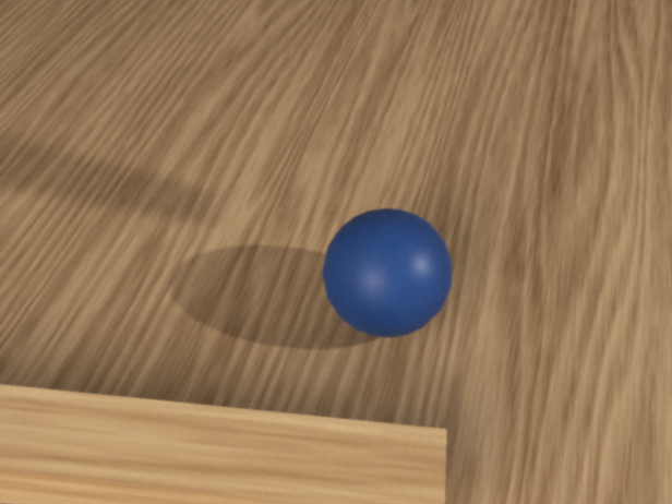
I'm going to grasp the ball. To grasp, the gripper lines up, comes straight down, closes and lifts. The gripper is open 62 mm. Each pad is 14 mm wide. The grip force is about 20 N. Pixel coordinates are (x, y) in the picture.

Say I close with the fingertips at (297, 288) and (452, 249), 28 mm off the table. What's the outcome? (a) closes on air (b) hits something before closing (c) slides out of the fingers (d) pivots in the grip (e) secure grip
e
